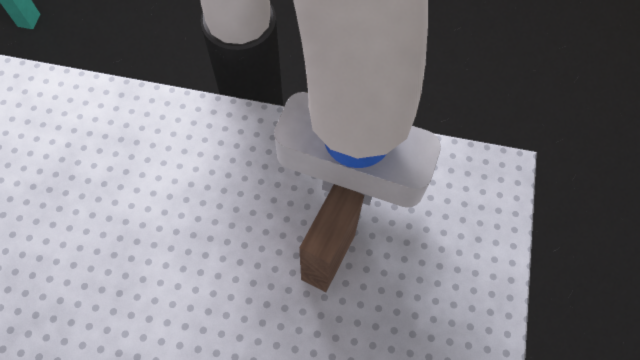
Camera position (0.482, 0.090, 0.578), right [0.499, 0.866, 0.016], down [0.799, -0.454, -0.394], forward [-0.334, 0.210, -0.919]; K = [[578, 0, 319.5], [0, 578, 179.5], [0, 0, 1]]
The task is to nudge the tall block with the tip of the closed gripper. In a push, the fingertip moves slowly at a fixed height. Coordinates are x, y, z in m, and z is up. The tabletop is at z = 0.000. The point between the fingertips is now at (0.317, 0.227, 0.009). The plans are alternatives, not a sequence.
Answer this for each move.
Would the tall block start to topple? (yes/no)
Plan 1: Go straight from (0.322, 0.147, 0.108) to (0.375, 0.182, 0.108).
yes
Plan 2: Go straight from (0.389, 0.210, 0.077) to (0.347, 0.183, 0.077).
yes
